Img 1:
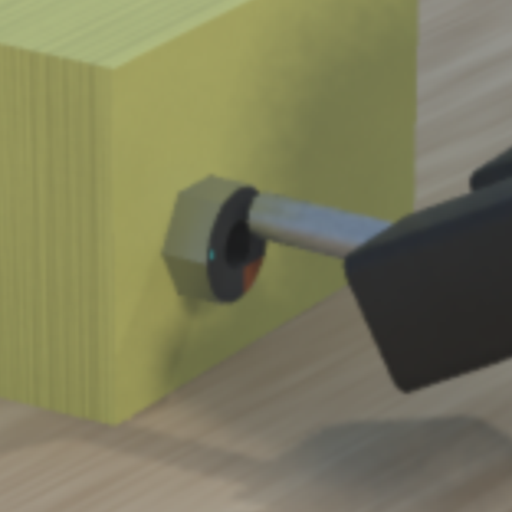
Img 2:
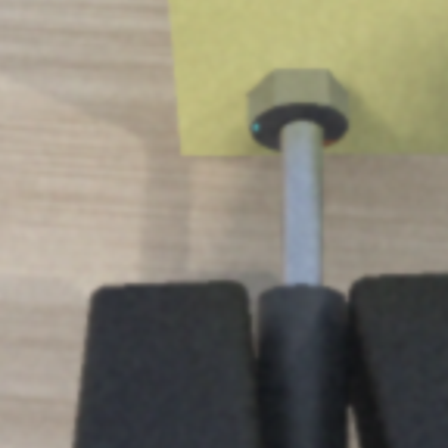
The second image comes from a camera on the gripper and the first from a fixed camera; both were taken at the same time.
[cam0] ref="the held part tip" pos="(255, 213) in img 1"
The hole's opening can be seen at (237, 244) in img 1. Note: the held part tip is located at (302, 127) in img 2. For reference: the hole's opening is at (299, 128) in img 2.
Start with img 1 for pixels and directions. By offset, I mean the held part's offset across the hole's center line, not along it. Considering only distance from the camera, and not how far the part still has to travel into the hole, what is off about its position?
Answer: It is too close to the camera
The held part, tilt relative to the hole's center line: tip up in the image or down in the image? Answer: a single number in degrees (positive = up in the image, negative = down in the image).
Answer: 1
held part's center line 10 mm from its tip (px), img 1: (357, 238)
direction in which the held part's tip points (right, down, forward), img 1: [-0.90, -0.25, 0.36]
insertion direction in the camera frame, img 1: [-0.92, -0.23, 0.32]
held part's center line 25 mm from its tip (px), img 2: (302, 376)
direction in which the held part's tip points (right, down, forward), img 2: [0.04, -0.91, 0.42]
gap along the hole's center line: 1.7 mm
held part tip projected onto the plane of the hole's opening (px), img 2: (301, 112)
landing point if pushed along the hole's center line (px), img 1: (237, 209)
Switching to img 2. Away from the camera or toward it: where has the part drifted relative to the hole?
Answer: Toward it
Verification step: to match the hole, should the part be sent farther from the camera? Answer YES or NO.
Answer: YES
